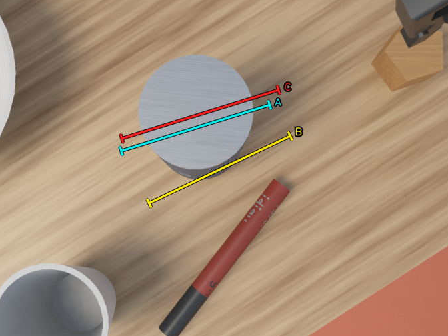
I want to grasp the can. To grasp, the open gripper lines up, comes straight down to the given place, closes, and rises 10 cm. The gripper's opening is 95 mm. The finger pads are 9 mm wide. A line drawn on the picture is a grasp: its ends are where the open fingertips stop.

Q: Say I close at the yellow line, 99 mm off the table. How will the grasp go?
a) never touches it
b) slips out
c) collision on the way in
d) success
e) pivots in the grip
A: b
